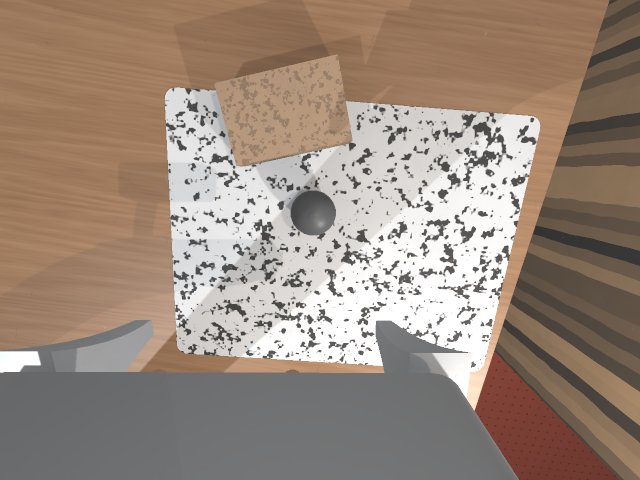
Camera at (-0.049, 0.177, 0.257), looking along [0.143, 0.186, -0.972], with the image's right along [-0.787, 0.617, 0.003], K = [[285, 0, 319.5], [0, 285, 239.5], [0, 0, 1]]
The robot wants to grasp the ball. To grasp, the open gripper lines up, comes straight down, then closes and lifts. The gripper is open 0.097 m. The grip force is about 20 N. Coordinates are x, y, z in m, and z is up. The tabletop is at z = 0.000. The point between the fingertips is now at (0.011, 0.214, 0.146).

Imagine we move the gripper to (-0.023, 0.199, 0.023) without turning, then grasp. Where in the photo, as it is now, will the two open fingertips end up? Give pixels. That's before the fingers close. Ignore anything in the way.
(252, 212) and (369, 212)

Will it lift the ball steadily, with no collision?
Yes

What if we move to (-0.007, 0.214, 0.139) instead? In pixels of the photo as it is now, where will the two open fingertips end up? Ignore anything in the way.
(188, 297) and (403, 298)

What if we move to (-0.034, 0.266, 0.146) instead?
(307, 354) and (523, 355)
